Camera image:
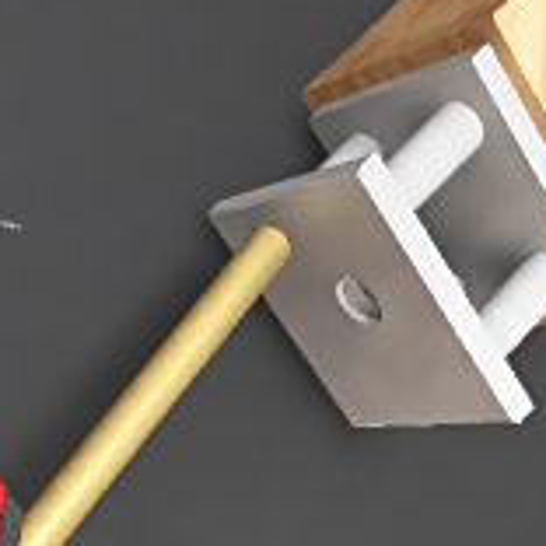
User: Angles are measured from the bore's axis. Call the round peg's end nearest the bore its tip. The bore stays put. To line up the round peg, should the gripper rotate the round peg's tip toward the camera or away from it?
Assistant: Rotate the tip 6.3° toward the camera.
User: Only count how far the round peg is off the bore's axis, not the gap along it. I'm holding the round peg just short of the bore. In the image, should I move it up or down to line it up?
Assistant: down
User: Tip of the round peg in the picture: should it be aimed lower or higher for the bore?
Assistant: lower
